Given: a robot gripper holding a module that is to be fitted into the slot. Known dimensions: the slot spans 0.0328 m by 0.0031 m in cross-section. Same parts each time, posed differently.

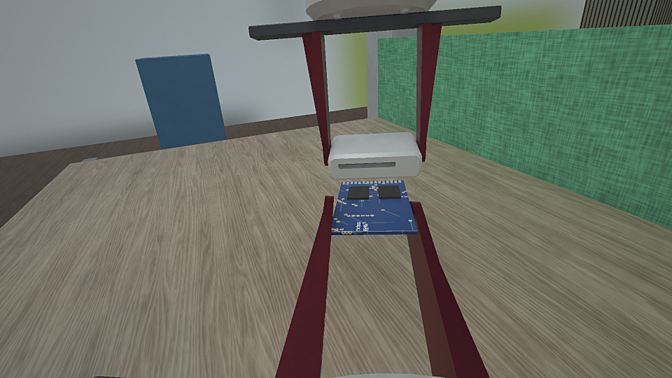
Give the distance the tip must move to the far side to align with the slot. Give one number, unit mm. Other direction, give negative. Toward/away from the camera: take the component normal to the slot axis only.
1

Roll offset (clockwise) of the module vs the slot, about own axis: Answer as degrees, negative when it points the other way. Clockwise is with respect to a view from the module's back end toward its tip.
0

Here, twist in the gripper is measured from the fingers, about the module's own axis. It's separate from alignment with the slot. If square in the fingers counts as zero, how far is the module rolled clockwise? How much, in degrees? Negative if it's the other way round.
-7

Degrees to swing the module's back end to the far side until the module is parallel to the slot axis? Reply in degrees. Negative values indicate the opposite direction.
8

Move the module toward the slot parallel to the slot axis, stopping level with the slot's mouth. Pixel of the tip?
(371, 163)

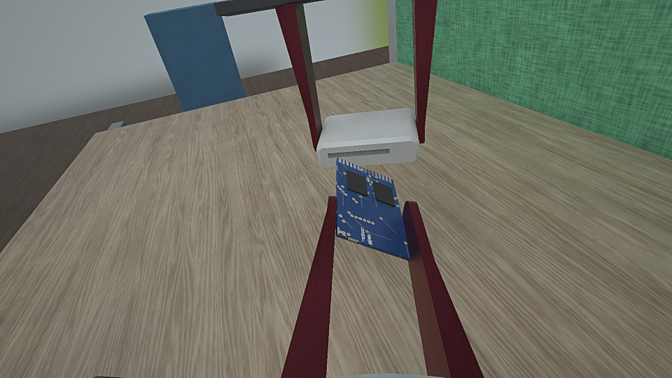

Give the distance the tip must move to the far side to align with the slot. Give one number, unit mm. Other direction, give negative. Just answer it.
-2

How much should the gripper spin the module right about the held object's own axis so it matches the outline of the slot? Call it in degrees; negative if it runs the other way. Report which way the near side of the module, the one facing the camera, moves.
-34

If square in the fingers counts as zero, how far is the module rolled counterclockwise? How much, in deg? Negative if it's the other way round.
-22

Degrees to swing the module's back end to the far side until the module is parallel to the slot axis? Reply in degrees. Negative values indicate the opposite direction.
3

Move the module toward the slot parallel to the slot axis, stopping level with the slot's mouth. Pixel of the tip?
(365, 156)

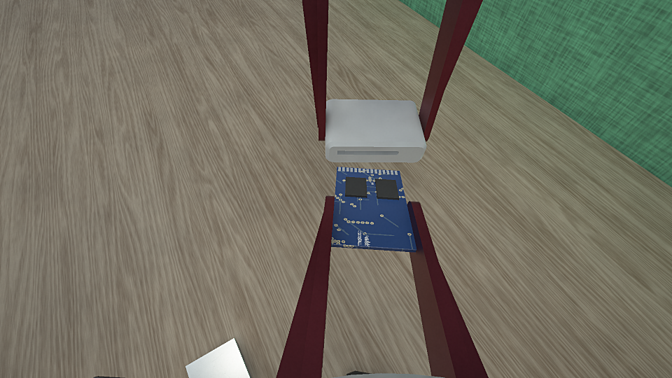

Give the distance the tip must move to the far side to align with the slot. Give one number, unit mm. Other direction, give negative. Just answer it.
3

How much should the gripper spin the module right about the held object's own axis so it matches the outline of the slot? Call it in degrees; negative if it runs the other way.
0

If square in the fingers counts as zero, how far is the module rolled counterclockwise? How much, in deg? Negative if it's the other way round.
0

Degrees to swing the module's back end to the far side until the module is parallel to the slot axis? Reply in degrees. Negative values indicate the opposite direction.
20

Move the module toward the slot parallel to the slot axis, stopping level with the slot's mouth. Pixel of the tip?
(365, 149)

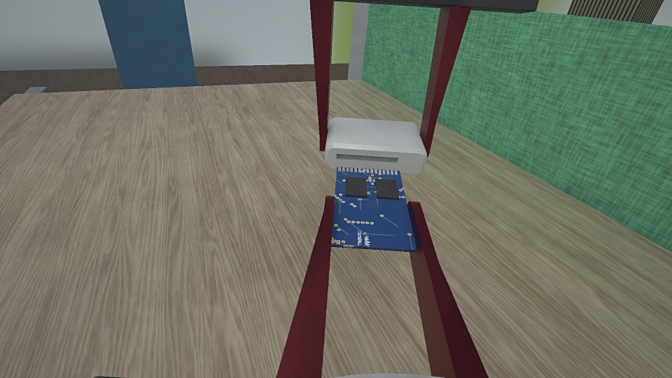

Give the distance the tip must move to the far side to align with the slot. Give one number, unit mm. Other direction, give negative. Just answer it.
0

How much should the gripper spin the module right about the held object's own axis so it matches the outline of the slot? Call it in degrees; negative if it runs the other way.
0

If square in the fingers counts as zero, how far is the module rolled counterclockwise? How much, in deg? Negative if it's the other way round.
0

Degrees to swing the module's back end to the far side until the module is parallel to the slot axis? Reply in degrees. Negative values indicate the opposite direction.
0

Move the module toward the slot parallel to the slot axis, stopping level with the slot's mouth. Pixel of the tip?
(367, 158)

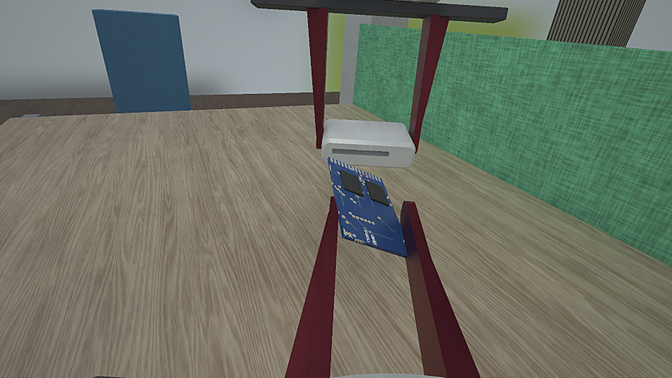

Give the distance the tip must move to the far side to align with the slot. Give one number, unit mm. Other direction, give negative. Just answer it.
3

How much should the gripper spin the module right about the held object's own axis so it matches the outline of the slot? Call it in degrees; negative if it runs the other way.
-26

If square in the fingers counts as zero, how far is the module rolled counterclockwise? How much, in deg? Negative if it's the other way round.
-27

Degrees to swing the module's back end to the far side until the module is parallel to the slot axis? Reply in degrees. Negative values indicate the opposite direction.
-6

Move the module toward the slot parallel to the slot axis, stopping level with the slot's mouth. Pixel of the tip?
(353, 148)

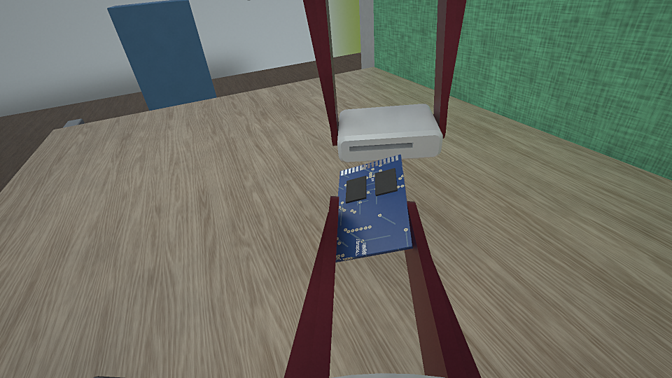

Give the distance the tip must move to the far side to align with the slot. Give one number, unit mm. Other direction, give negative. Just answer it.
-1

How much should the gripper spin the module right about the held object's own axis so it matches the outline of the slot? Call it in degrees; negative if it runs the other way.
17

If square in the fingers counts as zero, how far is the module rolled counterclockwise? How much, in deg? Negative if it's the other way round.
26

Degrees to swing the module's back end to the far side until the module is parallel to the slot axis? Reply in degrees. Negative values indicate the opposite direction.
-6

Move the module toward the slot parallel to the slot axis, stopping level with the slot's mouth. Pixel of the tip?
(368, 151)

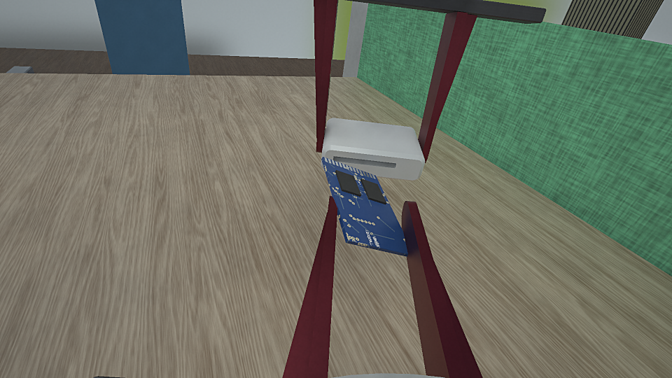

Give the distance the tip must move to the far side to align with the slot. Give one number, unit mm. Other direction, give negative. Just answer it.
2

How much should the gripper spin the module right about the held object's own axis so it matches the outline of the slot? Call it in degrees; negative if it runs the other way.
-23

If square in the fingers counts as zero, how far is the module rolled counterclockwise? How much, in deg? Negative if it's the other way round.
-26

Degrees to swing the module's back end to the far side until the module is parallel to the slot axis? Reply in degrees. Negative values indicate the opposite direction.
-4

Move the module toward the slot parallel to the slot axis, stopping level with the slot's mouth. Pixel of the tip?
(349, 158)

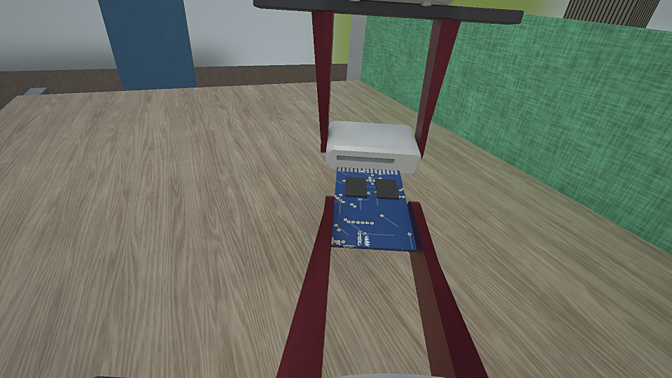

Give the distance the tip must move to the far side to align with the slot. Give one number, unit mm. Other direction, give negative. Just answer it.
7

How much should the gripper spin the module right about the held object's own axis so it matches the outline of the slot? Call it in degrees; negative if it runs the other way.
0

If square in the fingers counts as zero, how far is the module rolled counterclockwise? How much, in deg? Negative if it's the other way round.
0

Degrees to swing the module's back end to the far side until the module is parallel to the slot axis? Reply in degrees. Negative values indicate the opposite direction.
0

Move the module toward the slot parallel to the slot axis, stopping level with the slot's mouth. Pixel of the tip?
(366, 149)
